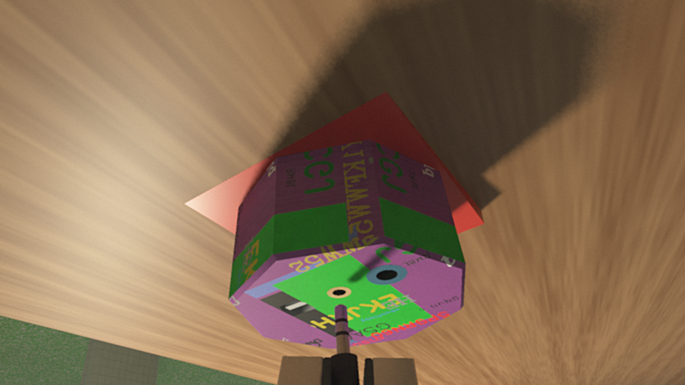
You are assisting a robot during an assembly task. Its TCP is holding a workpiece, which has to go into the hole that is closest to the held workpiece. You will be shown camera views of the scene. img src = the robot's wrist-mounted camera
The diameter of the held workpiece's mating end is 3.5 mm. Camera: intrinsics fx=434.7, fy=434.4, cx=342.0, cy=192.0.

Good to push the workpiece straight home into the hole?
Yes. It's lined up and straight, so guide it straight in.
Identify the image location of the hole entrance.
[339, 292]
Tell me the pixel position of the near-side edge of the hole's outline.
[339, 289]
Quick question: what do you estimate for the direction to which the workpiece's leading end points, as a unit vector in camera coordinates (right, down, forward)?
[-0.06, -0.77, 0.63]
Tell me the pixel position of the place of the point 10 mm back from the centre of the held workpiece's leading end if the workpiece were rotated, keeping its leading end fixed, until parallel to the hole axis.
[342, 342]
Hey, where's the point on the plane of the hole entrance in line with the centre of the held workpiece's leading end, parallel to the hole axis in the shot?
[339, 292]
